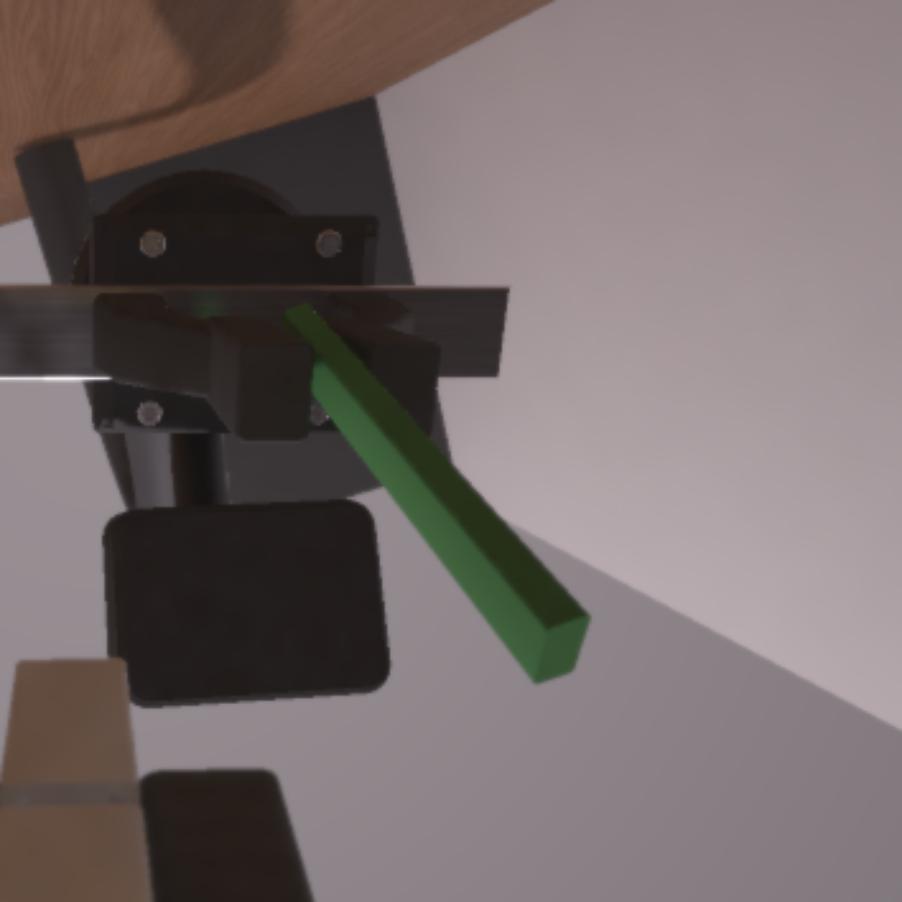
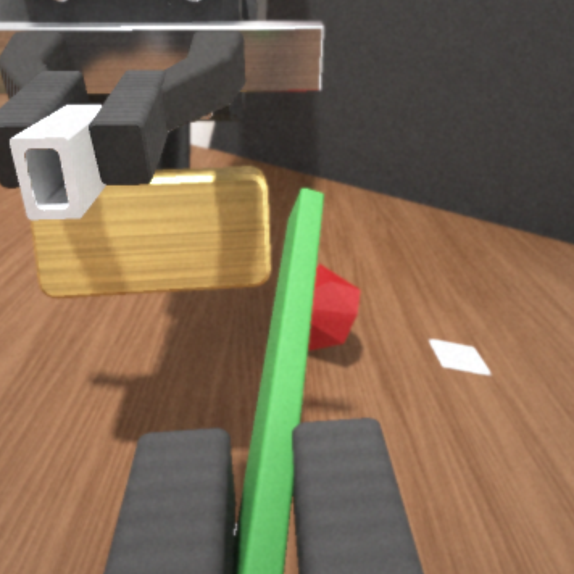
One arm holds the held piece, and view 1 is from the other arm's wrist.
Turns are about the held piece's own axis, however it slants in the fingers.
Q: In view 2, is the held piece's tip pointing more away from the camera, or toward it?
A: away
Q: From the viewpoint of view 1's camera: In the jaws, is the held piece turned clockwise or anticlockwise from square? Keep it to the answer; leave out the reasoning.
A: anticlockwise
